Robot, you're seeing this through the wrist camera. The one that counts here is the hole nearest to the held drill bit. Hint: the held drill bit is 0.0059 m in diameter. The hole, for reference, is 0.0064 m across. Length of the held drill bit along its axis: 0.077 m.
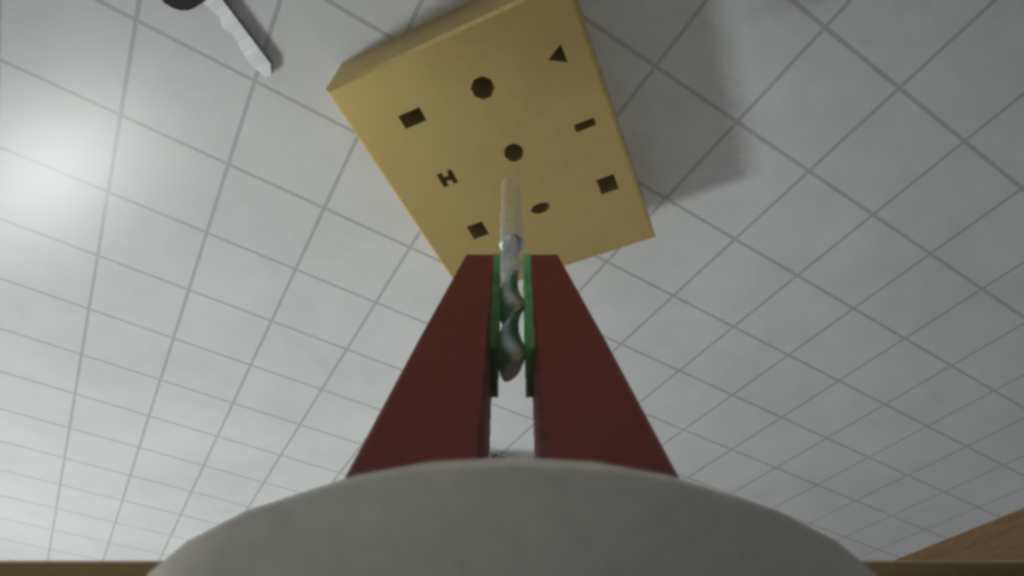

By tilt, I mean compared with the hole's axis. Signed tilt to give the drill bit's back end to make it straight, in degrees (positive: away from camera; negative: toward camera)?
+7°

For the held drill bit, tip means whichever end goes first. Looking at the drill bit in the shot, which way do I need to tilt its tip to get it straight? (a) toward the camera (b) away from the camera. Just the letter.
a

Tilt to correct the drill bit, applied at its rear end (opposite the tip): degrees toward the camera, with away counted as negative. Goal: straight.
-7°

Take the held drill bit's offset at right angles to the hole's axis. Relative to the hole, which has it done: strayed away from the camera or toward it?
toward

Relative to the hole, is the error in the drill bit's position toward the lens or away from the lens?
Toward the lens
